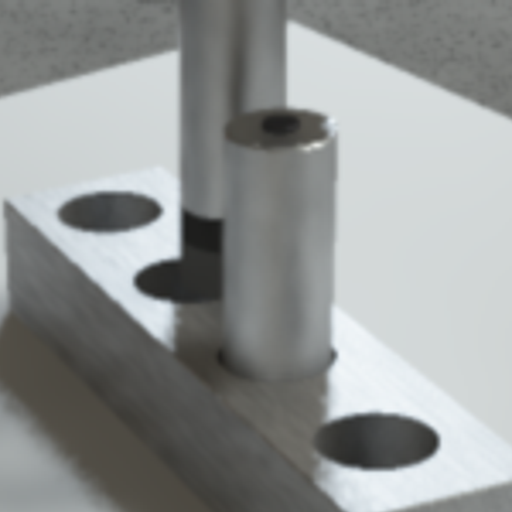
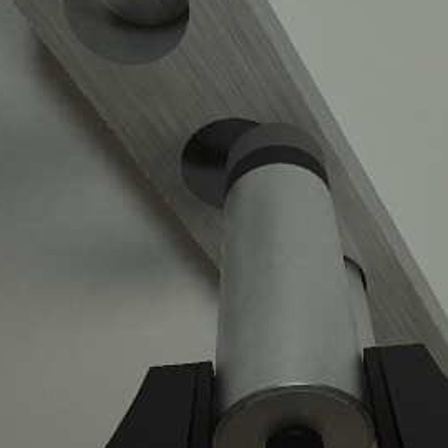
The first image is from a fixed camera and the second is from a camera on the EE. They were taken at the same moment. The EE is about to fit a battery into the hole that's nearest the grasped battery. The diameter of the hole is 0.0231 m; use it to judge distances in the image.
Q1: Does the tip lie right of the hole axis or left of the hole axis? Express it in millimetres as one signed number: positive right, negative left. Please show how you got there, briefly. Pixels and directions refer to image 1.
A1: Tip at (231, 278), hole at (188, 279)
Gap along the axis ≈ 0.2 mm
Pushed straight in, it lands at (231, 279)
Its miss has a component of 42.7 px right
Scale that way ≈ 4.92 px/mm
Offset = 42.7 / 4.92 = 8.7 mm
=> 8.7
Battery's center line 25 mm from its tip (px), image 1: (232, 161)
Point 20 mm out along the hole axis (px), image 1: (188, 186)
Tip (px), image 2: (275, 165)
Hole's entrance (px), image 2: (235, 166)
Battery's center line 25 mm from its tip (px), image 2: (280, 234)
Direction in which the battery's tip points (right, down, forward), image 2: [-0.09, -0.48, 0.87]
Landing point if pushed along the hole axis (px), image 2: (275, 165)
